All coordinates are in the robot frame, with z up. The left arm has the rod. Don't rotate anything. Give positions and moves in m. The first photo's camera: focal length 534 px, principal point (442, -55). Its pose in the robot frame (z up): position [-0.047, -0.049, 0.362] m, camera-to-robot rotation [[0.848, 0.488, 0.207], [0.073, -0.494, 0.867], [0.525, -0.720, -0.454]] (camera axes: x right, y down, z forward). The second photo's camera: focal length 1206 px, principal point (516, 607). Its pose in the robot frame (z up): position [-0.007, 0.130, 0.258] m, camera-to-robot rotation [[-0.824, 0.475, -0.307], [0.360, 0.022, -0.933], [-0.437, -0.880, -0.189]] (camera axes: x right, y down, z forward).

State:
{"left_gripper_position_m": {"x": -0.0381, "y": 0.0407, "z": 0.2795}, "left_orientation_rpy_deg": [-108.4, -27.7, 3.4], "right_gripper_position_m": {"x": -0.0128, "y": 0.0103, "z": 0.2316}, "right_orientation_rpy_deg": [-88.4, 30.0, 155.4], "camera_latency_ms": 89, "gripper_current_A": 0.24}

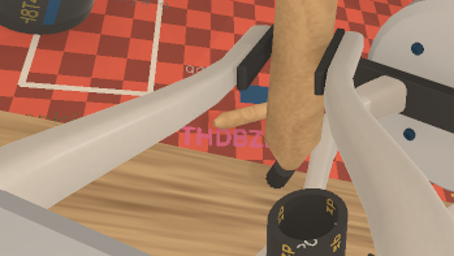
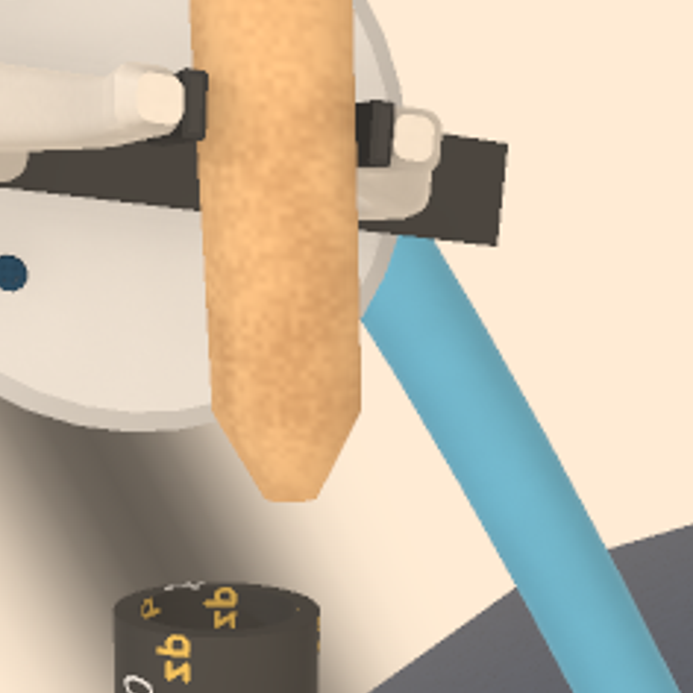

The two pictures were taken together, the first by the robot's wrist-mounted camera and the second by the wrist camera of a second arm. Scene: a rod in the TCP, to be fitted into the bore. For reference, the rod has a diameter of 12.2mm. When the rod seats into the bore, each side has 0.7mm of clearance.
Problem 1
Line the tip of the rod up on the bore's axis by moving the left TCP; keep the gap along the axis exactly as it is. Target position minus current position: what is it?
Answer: {"x": 0.0045, "y": -0.0032, "z": 0.0032}

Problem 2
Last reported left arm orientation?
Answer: [-108.4, -27.7, 3.4]
